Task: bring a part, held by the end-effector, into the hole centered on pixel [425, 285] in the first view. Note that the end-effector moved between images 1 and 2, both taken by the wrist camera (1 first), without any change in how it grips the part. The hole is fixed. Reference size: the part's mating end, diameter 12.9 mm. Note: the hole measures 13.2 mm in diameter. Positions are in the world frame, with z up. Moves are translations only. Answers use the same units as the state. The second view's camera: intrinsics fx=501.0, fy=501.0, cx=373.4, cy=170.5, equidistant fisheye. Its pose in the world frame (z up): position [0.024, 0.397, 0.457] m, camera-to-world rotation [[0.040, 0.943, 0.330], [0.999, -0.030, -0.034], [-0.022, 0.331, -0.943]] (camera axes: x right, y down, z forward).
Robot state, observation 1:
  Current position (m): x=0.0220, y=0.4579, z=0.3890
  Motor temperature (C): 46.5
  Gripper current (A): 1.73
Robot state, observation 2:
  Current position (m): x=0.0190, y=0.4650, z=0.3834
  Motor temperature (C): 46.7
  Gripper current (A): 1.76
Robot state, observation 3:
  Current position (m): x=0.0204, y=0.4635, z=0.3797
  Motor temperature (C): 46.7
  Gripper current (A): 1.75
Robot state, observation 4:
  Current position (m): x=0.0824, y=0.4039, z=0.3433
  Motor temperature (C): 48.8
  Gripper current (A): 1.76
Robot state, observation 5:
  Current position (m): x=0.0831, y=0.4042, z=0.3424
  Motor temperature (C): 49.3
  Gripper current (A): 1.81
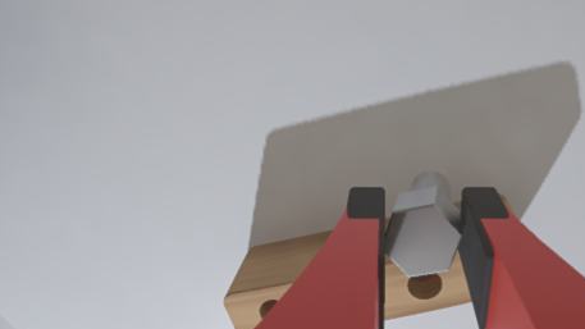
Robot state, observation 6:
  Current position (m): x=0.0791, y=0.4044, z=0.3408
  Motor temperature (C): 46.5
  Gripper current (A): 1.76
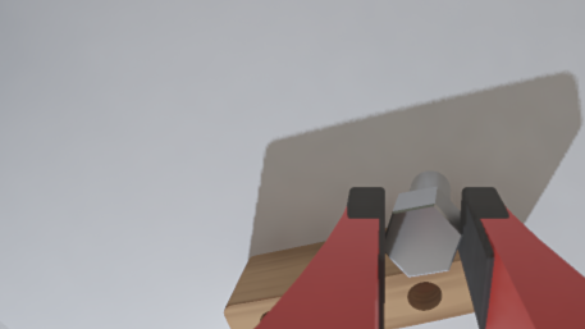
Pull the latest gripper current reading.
1.76 A
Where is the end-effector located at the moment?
x=0.0791, y=0.4044, z=0.3408
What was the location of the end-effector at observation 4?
x=0.0824, y=0.4039, z=0.3433
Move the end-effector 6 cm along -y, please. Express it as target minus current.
x=0.0000, y=-0.0600, z=0.0000
